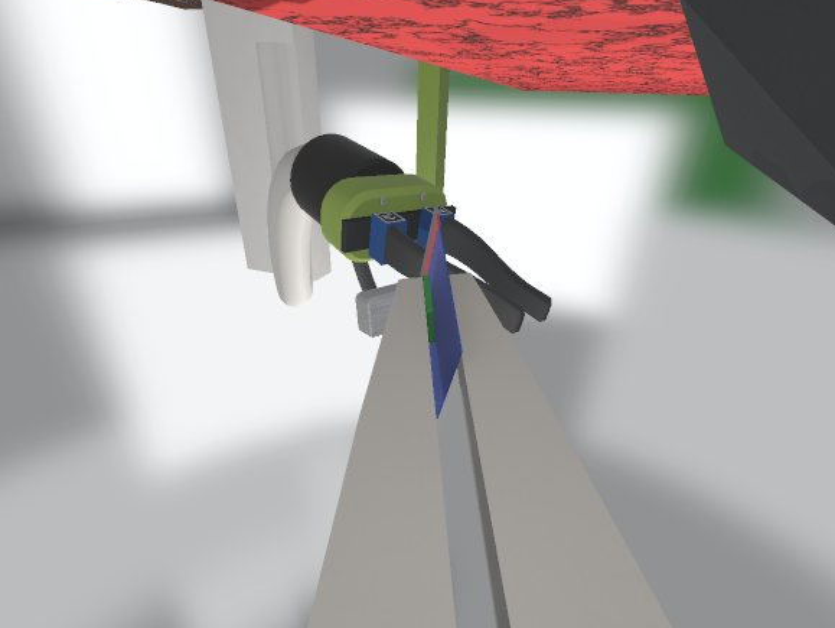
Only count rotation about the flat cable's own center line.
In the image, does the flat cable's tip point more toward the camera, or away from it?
Away
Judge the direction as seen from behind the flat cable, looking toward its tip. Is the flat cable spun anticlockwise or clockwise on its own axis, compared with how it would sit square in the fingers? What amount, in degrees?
13° clockwise
